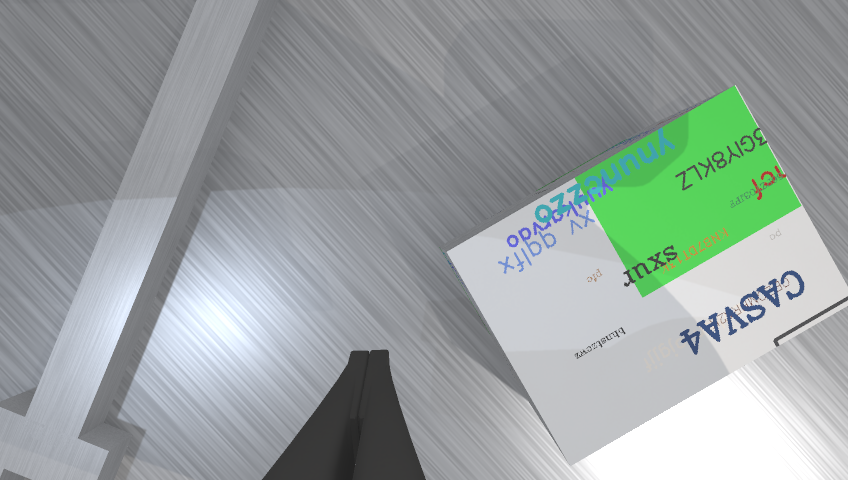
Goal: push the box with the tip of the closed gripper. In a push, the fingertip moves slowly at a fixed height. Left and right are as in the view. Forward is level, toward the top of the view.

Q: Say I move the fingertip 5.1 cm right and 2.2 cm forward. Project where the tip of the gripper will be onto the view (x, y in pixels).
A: (528, 302)

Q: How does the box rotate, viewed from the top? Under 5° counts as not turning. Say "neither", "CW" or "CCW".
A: neither

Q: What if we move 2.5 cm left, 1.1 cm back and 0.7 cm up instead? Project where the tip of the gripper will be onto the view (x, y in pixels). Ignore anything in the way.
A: (288, 415)

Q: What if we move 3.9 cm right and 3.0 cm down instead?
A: (476, 344)

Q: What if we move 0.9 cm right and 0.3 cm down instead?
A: (399, 366)
